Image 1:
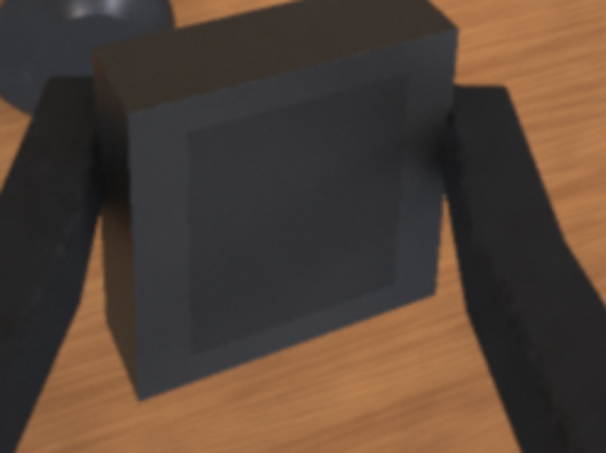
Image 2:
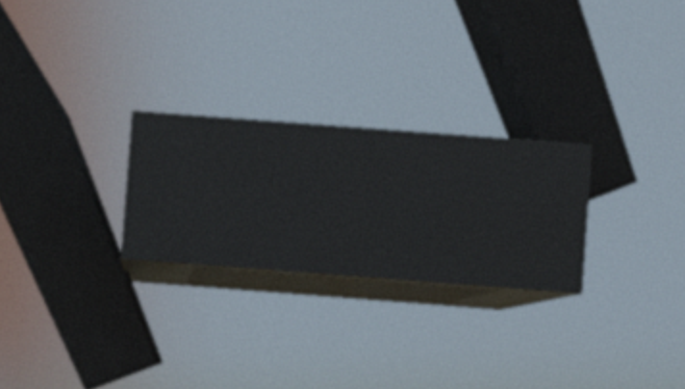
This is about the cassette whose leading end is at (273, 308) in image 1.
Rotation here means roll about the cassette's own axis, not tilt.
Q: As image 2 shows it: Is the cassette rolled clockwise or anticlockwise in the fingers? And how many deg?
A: Clockwise, 25.2 degrees

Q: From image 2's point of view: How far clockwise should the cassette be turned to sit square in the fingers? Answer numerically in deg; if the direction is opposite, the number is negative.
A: -25.2

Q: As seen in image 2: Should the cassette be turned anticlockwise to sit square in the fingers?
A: Yes

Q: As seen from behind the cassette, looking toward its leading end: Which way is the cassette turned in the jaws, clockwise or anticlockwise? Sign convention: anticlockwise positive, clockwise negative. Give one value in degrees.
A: 25.2
